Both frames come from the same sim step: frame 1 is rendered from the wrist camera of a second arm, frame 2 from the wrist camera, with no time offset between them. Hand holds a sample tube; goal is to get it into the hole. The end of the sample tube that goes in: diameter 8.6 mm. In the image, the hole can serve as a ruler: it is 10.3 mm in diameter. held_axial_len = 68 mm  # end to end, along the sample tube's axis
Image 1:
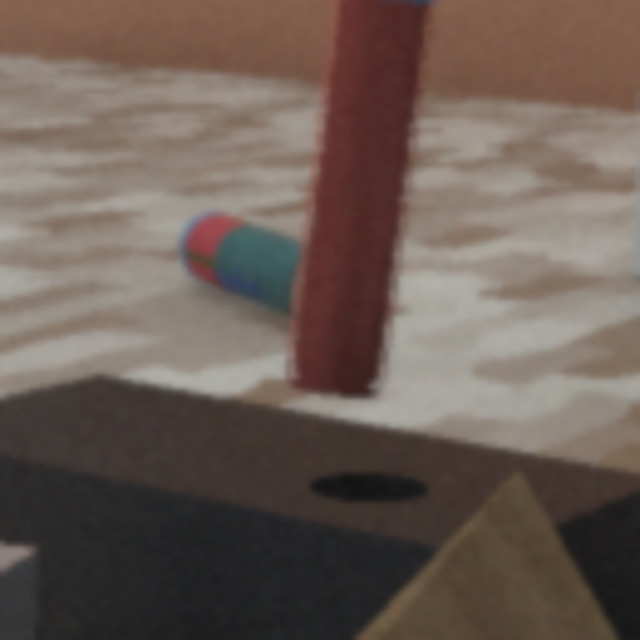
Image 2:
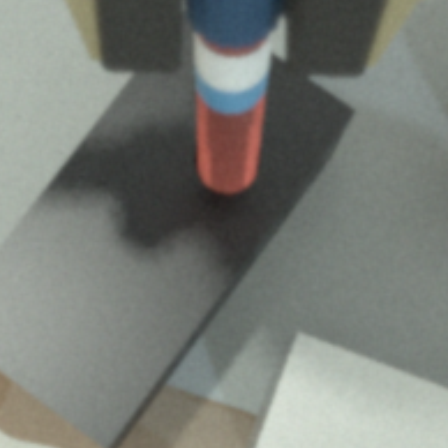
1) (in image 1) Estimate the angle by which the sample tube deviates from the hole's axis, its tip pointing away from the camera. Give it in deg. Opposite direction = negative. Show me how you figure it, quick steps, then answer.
If it were straight, the sample tube would be seen about 78° from end-on
It's seen about 80° from end-on
Its back end leans 80 - 78 = 2° further from the camera, so its tip points nearer to the camera
So: -2
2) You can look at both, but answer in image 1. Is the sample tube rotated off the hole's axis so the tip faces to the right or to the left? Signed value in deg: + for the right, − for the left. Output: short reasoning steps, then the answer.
Tip at (333,388)
30 mm back along its center line: (379,37)
If it were straight, that would be at (348,35)
The difference has a component of 31.5 px to the right
At about 11.96 px/mm, that's 31.5 / 11.96 = 2.6 mm
Its back end leans asin(2.6 / 30) = 5° that way, so its tip points to the left
So: -5
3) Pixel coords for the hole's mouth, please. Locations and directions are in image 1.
(369,487)
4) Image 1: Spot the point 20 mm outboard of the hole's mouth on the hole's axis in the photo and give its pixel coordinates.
(379,255)
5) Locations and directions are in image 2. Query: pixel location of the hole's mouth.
(227,158)
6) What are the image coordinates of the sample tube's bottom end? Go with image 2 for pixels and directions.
(227,167)
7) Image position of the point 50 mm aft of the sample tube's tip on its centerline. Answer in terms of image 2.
(233,22)
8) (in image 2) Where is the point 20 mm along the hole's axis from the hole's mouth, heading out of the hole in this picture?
(233,124)
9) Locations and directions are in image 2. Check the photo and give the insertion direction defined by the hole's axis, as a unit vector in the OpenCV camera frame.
[0.00, 0.19, 0.98]
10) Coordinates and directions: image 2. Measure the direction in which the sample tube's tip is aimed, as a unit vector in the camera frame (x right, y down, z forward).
[0.03, 0.28, 0.96]
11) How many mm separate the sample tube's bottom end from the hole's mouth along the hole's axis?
8.4 mm
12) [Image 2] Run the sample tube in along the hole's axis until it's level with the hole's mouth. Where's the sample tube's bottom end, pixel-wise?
(225,179)
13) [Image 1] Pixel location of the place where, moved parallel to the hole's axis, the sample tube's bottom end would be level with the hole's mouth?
(329,485)
